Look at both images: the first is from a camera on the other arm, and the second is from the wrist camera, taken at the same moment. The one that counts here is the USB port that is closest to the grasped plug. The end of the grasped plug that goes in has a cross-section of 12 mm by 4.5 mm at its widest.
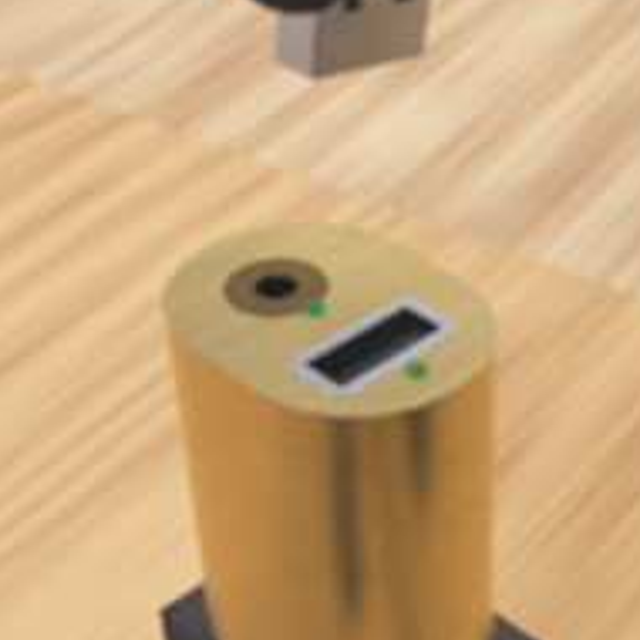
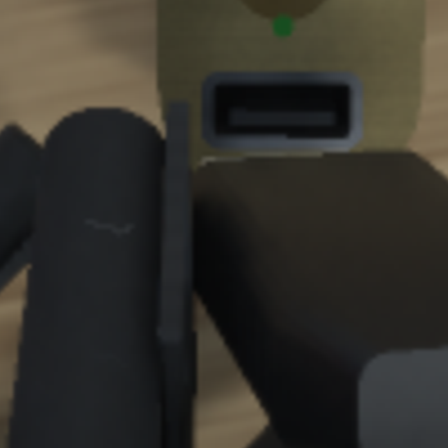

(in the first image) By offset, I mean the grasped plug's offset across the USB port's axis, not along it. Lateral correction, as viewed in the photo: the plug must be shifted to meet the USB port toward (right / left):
Right
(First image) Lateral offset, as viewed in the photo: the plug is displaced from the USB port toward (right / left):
Left
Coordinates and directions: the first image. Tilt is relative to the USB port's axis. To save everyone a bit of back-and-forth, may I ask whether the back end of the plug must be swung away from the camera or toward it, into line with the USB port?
Toward
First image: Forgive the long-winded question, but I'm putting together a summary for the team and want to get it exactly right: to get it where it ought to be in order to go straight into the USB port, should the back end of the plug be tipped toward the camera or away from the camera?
Toward
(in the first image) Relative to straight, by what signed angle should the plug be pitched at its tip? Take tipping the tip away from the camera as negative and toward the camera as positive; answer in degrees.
-7°
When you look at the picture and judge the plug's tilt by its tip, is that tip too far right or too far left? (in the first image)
The tip is too far left.
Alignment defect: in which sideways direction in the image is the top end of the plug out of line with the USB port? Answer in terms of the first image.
Right
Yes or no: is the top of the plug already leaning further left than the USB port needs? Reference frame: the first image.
no
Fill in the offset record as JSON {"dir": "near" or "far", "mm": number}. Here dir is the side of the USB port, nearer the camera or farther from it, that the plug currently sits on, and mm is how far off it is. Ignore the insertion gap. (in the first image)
{"dir": "near", "mm": 0.7}
